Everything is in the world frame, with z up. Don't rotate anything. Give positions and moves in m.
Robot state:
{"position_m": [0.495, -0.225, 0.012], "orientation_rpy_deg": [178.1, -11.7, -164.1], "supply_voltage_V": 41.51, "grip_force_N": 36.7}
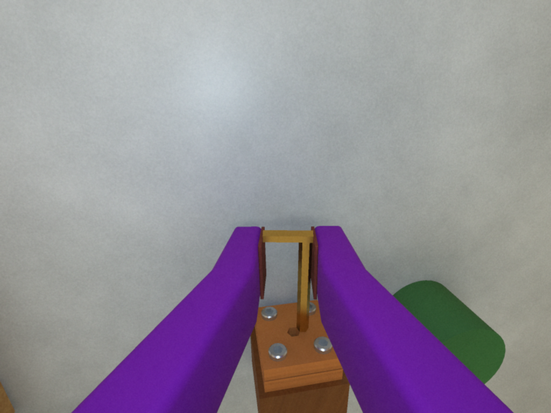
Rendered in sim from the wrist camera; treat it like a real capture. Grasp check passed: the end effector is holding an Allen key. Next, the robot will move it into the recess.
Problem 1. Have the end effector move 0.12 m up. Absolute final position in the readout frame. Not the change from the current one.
[0.495, -0.225, 0.132]
